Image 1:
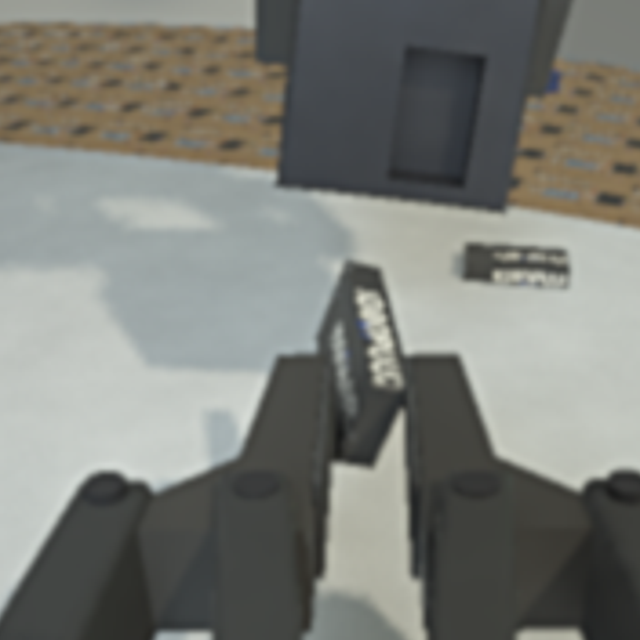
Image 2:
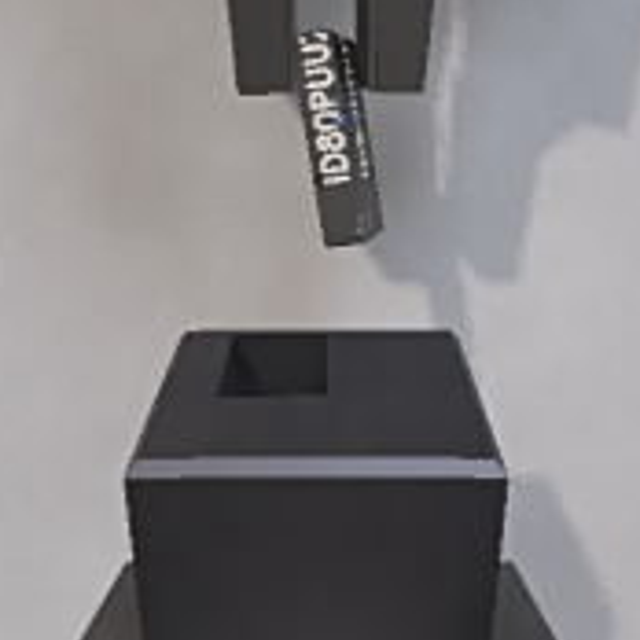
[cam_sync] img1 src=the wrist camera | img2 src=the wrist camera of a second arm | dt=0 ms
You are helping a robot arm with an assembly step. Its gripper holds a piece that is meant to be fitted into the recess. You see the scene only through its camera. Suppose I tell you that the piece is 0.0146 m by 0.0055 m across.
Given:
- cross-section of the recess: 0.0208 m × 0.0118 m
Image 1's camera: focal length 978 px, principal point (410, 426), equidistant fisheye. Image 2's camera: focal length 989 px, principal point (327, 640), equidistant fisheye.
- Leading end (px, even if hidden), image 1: (347, 301)
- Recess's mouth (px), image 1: (435, 118)
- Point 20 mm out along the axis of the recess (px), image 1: (443, 156)
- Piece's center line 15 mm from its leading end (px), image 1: (359, 361)
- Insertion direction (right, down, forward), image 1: [-0.02, -0.54, 0.84]
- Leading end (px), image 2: (355, 240)
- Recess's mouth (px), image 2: (276, 362)
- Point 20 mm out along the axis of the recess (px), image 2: (272, 192)
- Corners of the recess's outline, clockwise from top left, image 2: (232, 335), (328, 334), (328, 396), (216, 397)
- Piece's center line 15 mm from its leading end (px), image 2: (338, 134)
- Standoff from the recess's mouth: 8 mm
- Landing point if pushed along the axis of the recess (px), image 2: (355, 296)
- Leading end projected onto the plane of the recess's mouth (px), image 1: (348, 279)
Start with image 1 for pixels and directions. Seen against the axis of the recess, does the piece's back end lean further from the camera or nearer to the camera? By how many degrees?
Further, 10 degrees
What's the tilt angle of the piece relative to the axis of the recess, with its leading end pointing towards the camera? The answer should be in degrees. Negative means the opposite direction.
10
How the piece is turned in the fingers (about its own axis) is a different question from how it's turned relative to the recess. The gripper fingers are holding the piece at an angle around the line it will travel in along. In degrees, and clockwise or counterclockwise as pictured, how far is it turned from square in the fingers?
20 degrees, clockwise
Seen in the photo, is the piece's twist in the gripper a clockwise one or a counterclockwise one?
It's a clockwise twist.
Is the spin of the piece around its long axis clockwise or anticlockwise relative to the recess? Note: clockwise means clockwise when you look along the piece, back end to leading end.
Clockwise
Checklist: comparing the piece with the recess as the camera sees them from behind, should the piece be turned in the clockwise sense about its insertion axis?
No
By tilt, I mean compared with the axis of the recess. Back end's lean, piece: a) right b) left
a
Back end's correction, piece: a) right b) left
b
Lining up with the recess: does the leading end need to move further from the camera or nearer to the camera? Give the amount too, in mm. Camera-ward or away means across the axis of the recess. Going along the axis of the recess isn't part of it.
Nearer, 26 mm
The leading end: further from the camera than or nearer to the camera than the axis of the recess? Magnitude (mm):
Further, 26 mm
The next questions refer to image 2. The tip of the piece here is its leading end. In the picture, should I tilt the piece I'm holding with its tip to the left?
Yes
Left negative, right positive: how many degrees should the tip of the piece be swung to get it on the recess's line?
-9°
